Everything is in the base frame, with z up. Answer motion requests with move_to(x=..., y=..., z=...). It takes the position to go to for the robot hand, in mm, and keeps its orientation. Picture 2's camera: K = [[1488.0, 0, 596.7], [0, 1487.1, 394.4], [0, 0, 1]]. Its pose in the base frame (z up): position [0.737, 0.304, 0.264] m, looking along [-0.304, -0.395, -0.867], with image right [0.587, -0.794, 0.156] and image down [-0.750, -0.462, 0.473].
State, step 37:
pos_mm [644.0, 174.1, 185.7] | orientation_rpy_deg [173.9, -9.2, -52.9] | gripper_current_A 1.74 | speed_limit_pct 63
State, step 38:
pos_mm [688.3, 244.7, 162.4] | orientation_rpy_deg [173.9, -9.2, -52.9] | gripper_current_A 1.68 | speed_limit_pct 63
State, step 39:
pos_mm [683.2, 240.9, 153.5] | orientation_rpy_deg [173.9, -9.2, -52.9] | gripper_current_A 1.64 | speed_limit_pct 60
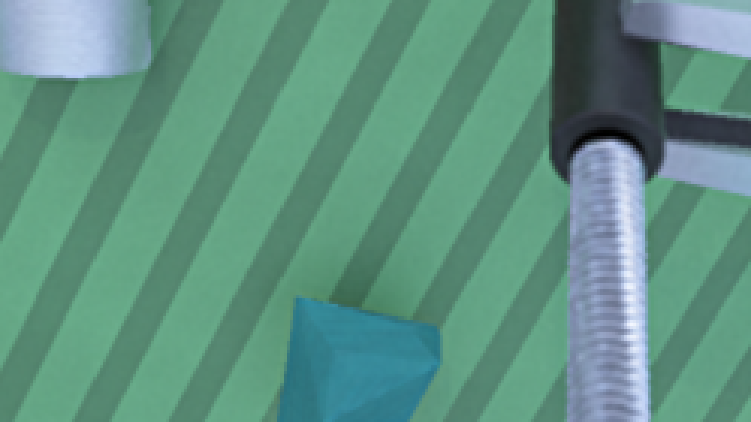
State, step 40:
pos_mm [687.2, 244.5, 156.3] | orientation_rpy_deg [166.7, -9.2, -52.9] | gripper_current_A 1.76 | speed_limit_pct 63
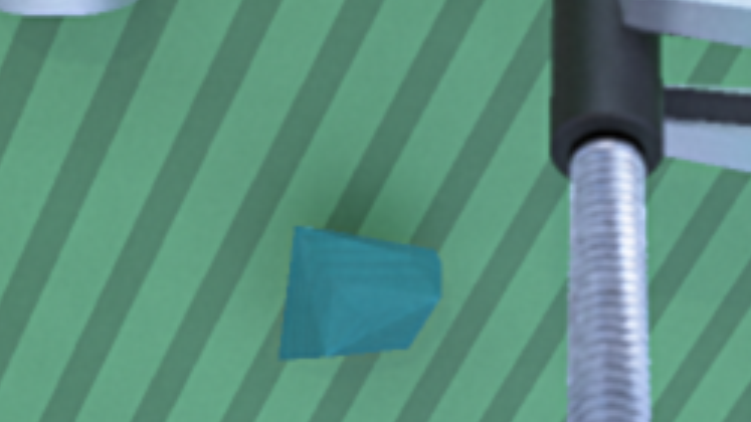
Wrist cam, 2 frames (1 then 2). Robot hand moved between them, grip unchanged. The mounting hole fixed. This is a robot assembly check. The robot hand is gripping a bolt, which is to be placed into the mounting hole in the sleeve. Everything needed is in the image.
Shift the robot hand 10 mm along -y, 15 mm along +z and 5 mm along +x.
move_to(x=692.2, y=234.5, z=171.3)
